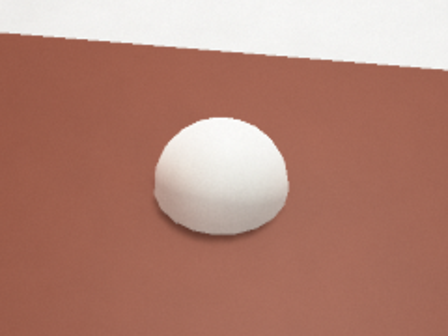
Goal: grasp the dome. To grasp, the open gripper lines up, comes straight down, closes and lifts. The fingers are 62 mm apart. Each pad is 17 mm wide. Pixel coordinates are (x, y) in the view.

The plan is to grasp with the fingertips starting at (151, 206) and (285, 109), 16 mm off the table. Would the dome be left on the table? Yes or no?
Yes
